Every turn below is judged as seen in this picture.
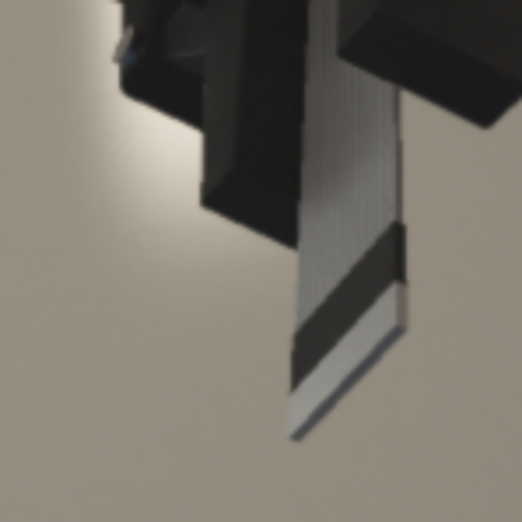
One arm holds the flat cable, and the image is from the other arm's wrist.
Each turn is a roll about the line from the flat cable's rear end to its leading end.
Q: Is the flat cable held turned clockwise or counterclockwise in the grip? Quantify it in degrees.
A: 5 degrees counterclockwise
